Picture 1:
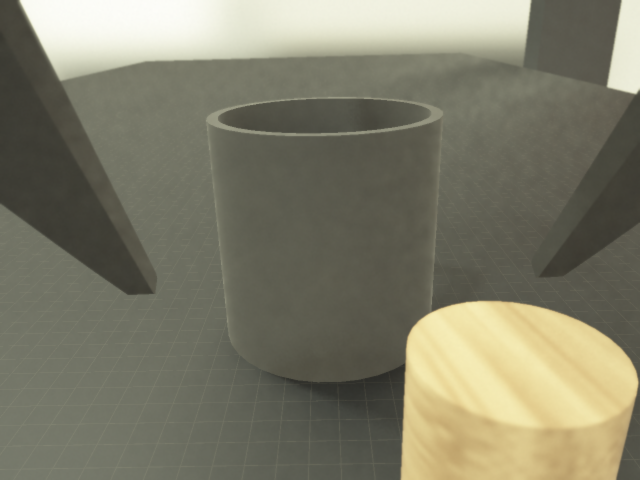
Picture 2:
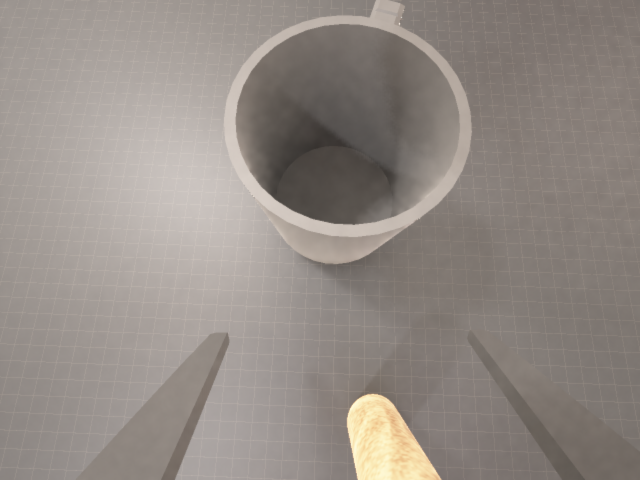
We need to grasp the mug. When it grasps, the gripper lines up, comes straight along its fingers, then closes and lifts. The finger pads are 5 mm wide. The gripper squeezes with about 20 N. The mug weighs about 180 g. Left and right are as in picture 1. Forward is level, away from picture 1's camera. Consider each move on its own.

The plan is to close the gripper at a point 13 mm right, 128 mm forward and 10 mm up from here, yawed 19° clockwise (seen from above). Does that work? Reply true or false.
true

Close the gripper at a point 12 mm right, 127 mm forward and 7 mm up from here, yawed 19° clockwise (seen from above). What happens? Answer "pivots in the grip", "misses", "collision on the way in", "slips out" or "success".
success

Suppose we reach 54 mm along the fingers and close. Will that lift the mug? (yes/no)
no

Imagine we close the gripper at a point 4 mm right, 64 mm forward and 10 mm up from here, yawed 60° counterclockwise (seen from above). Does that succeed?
Yes

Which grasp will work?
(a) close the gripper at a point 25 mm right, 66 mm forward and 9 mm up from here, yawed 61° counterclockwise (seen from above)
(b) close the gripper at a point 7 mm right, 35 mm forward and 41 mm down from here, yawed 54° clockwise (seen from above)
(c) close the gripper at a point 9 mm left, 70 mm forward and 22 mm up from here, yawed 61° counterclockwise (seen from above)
(c)

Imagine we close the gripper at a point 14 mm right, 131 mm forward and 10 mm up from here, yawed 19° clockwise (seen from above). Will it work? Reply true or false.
true

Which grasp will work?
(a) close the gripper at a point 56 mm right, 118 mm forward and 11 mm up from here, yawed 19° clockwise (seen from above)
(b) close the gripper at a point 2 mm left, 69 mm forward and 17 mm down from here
(b)

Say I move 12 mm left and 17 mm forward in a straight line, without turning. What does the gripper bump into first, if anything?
Nothing

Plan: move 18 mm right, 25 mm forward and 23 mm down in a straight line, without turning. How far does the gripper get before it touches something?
All the way
